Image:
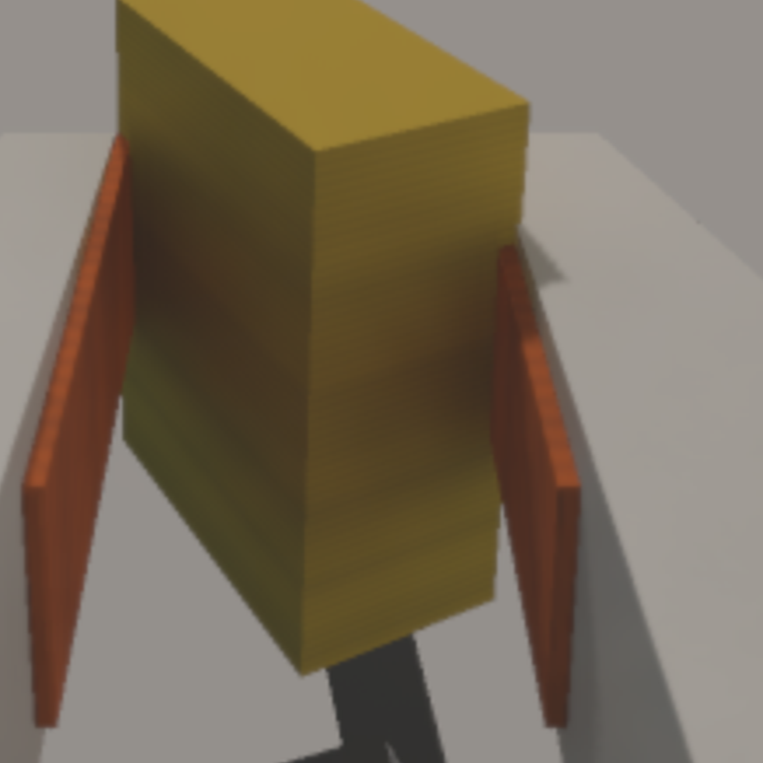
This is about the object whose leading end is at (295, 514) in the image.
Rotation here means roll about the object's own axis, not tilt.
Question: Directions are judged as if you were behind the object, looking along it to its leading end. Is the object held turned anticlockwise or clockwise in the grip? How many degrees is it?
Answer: Anticlockwise, 29°
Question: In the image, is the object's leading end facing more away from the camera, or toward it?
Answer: Away
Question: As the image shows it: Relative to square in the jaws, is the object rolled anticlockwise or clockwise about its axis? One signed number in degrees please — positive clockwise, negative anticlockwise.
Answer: -29
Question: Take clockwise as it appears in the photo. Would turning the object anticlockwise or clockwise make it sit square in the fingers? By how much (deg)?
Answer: Clockwise, 29°
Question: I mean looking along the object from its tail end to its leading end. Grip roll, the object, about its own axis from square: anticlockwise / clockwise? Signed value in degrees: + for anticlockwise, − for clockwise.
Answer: 29
